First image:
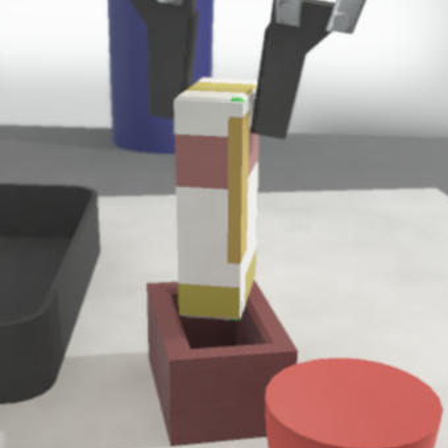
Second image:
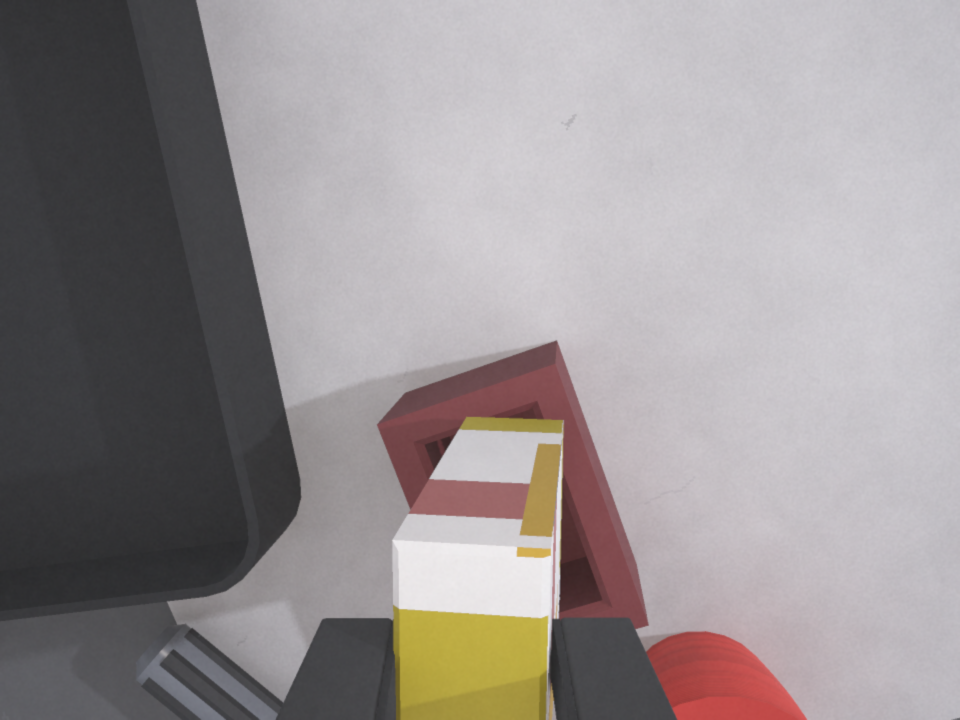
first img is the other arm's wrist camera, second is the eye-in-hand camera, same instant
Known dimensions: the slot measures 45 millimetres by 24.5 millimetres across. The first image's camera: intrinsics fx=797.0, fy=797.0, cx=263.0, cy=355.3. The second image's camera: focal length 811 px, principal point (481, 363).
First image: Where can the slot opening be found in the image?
(216, 314)
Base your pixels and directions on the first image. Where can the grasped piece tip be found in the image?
(219, 295)
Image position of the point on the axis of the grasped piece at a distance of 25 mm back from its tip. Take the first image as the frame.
(219, 224)
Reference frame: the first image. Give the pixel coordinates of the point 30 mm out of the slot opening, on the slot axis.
(217, 228)
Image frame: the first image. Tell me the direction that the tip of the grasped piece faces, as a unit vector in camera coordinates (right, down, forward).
[-0.03, 0.89, 0.45]
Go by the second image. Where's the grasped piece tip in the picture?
(513, 511)
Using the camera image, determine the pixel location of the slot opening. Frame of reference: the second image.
(513, 525)
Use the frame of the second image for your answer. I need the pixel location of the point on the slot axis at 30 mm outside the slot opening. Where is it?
(502, 590)
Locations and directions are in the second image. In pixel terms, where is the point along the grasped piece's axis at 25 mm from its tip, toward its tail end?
(502, 561)
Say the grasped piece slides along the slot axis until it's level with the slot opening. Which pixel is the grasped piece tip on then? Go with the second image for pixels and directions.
(515, 503)
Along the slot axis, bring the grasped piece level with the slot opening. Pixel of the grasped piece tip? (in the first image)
(219, 308)
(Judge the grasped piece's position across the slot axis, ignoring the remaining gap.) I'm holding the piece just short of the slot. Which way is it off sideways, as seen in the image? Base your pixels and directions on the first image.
Right.
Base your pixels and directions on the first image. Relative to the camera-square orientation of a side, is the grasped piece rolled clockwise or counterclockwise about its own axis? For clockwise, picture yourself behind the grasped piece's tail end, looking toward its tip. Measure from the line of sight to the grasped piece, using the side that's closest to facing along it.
clockwise
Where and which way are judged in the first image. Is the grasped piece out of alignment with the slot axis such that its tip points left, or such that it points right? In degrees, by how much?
1° right
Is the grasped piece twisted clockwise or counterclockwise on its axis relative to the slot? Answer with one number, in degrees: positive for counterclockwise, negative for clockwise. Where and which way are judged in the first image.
-21
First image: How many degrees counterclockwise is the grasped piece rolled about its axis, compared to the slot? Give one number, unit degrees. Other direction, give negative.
-21
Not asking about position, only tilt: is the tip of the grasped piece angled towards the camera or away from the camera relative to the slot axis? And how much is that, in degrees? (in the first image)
1° towards
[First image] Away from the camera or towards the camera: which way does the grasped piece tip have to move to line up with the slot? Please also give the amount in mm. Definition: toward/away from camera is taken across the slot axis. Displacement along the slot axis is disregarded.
4.8 mm towards
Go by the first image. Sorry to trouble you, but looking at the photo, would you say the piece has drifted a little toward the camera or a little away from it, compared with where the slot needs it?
away
